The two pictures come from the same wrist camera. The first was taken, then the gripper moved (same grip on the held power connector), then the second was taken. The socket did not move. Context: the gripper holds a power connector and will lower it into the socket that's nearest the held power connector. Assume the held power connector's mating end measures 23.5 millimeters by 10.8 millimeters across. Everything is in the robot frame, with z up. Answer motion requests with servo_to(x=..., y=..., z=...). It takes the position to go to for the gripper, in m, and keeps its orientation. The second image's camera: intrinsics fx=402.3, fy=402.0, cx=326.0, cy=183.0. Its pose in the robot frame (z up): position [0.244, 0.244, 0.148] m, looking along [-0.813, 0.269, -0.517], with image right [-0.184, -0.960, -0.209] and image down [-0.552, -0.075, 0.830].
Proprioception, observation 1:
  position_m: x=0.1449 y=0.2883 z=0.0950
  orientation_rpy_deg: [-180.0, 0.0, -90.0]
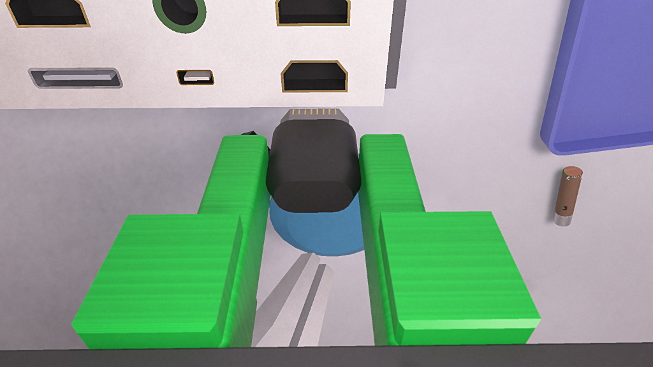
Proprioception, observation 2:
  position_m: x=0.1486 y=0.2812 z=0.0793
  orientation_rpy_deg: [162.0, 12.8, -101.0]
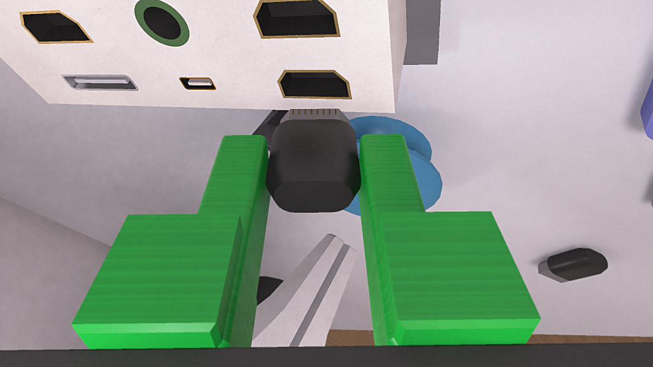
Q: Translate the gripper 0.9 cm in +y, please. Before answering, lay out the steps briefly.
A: Now at x=0.1486 y=0.2812 z=0.0793
Move by x=0.0000 y=0.0090 z=0.0000
x: 0.1486 + 0.0000 = 0.1486
y: 0.2812 + 0.0090 = 0.2902
z: 0.0793 + 0.0000 = 0.0793
=> servo_to(x=0.1486, y=0.2902, z=0.0793)
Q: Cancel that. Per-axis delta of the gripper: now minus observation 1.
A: x=0.0037 y=-0.0071 z=-0.0157
